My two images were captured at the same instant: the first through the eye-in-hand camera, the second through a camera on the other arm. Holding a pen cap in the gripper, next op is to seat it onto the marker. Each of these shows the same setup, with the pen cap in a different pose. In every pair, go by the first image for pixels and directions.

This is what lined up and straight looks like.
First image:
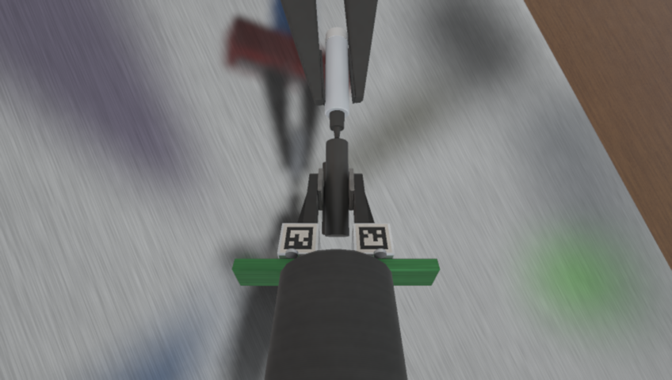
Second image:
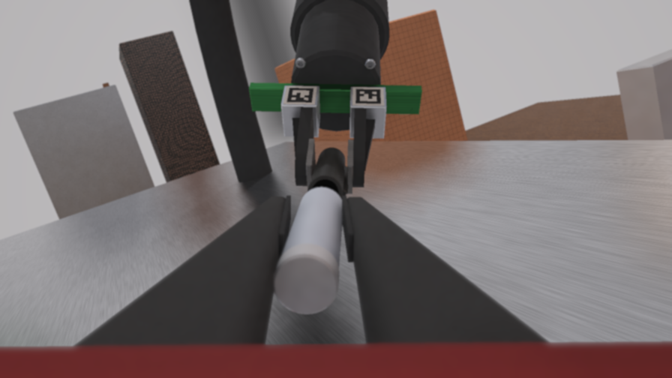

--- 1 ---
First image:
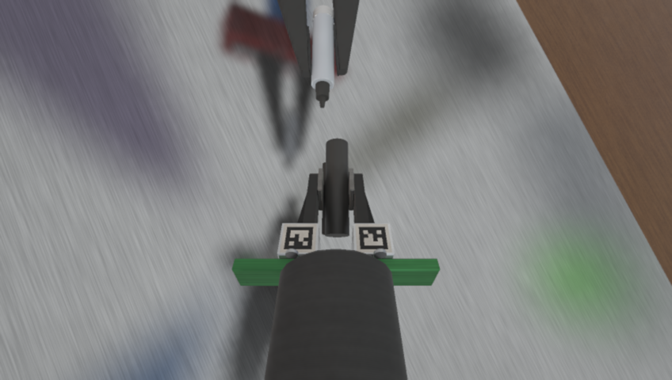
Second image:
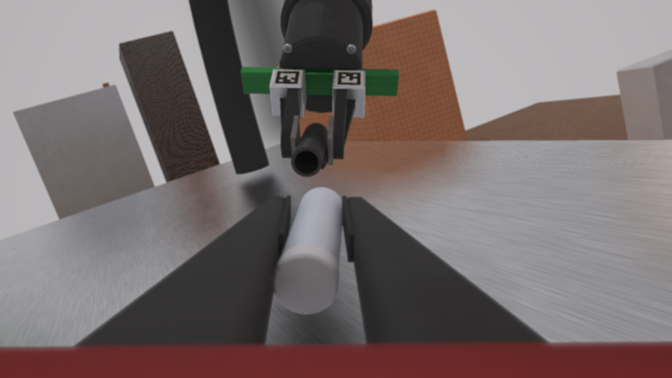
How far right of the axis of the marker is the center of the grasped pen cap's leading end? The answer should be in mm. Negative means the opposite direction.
9

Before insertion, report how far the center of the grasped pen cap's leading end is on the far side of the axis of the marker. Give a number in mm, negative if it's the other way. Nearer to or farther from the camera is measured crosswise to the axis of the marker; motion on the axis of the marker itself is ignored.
-6

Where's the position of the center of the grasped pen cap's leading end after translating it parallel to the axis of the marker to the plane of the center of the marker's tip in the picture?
(336, 102)

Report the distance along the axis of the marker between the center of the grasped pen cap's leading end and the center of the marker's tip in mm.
29 mm

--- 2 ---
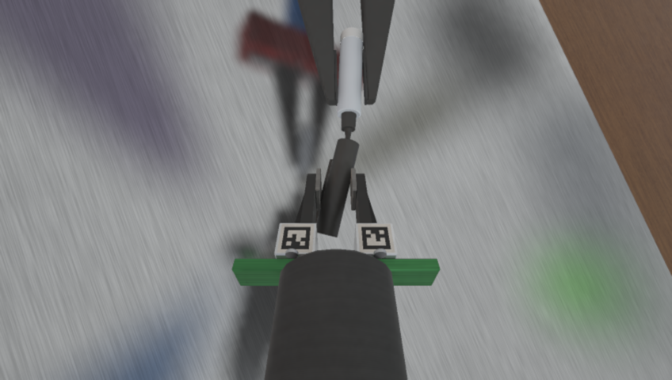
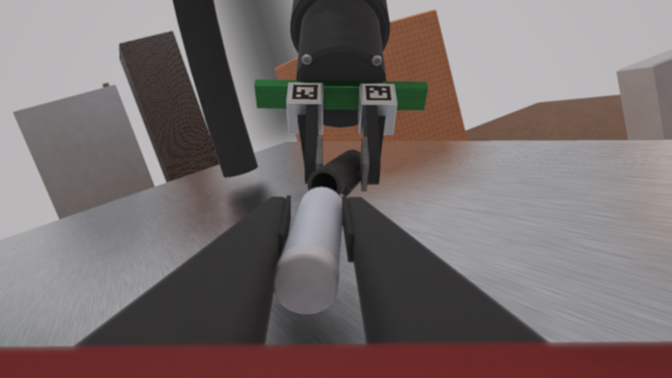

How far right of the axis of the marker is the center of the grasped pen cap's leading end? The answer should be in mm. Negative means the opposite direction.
0

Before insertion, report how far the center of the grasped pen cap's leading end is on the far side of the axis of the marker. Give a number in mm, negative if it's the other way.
-2

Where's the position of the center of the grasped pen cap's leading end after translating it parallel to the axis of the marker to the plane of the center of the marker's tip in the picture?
(348, 137)

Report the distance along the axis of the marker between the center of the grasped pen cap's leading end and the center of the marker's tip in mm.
3 mm

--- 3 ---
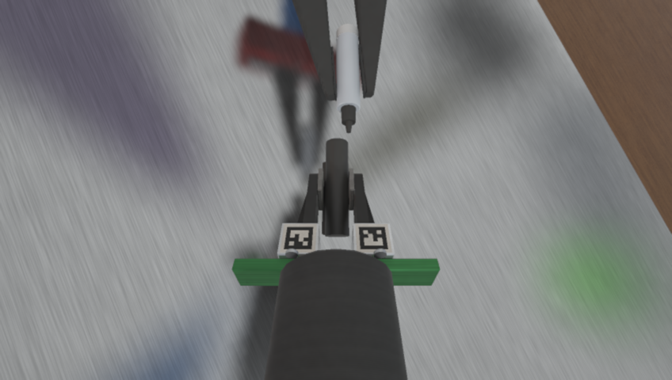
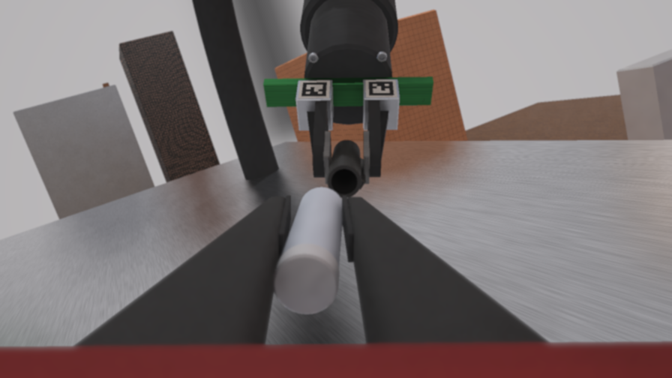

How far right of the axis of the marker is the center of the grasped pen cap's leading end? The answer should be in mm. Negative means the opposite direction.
-7

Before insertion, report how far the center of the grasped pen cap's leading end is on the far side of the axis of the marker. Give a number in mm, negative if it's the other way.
-3

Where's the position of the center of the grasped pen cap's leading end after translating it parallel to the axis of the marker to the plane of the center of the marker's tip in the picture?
(337, 130)

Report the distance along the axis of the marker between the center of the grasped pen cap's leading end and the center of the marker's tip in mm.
8 mm

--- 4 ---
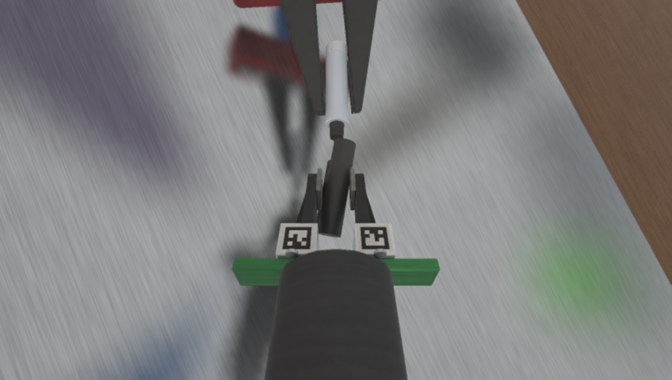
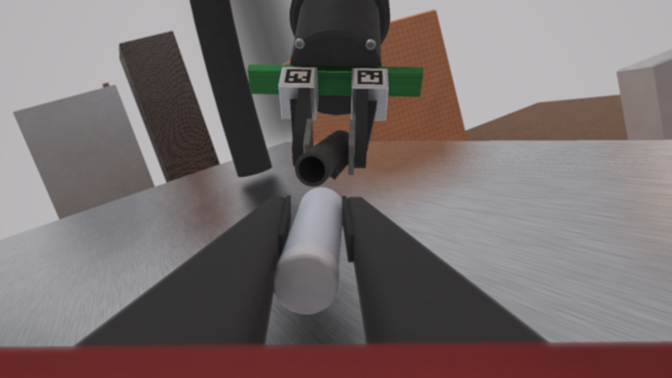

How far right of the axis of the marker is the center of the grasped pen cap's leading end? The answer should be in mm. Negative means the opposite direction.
5

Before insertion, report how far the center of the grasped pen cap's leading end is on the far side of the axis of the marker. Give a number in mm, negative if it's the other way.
-9

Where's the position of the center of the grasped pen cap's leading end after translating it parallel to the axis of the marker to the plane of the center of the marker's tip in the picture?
(345, 141)

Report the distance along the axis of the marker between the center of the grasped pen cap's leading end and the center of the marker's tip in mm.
1 mm
